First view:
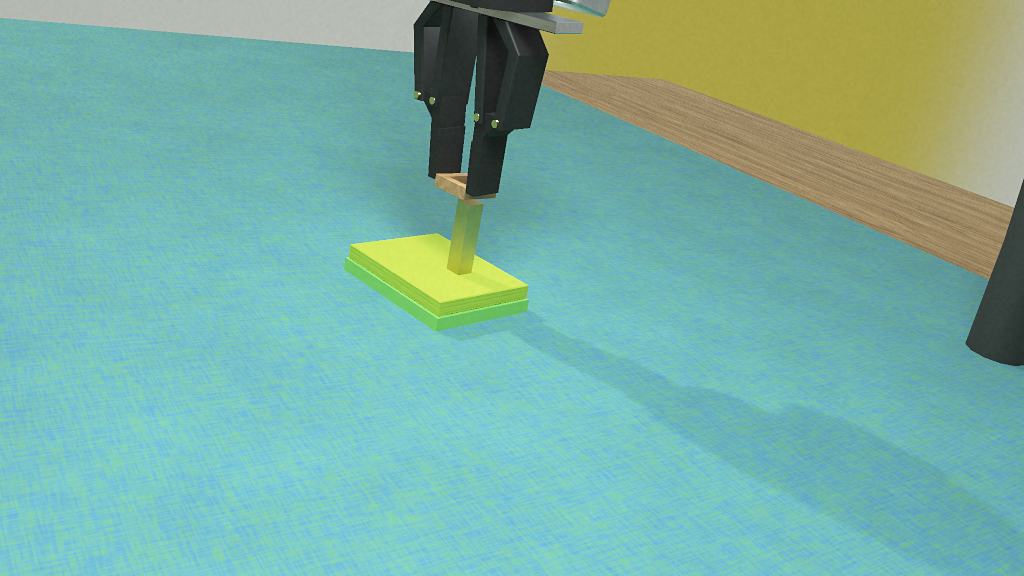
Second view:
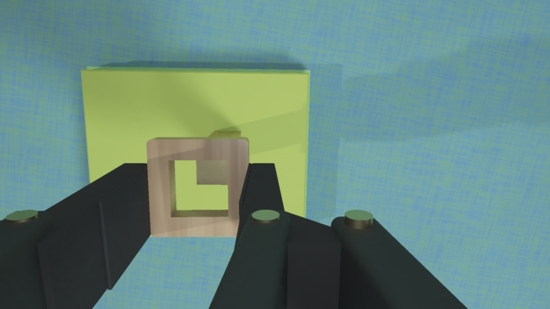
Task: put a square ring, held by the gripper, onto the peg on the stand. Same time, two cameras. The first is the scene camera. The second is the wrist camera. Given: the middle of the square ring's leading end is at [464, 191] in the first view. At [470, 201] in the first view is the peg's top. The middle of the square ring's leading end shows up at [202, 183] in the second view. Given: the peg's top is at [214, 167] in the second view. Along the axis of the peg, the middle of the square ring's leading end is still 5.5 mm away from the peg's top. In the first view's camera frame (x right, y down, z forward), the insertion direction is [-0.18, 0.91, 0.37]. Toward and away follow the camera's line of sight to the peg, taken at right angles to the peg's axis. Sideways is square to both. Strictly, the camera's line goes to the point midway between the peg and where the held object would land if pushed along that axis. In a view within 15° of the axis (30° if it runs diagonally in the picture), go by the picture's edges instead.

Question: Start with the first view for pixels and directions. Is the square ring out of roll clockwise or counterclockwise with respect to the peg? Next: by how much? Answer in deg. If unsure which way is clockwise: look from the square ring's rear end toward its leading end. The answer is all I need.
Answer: 1° counterclockwise

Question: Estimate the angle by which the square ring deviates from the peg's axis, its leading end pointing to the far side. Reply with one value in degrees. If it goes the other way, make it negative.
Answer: -2
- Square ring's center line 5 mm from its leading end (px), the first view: [466, 184]
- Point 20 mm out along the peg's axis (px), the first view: [476, 170]
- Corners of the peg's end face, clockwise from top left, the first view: [458, 199], [471, 197], [483, 203], [469, 205]
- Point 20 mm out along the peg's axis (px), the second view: [205, 183]
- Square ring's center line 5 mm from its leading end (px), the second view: [200, 187]
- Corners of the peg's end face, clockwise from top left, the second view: [195, 149], [232, 149], [232, 185], [196, 184]
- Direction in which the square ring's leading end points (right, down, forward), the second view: [-0.02, -0.15, 0.99]
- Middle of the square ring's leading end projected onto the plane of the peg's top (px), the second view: [205, 178]
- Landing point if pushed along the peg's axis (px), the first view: [463, 200]
